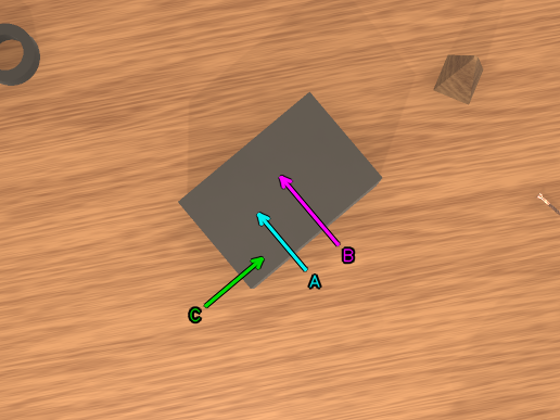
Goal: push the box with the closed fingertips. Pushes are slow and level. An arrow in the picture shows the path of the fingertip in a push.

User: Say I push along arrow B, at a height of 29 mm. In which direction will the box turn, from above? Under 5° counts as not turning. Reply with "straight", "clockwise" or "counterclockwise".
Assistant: counterclockwise
